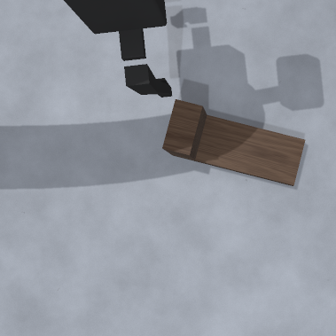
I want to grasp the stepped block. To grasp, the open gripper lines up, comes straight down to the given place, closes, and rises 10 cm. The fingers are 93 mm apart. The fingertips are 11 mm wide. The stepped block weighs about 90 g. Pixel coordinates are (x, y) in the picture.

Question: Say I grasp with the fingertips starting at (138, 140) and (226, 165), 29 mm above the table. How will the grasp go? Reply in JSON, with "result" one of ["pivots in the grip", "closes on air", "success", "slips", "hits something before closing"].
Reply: {"result": "success"}
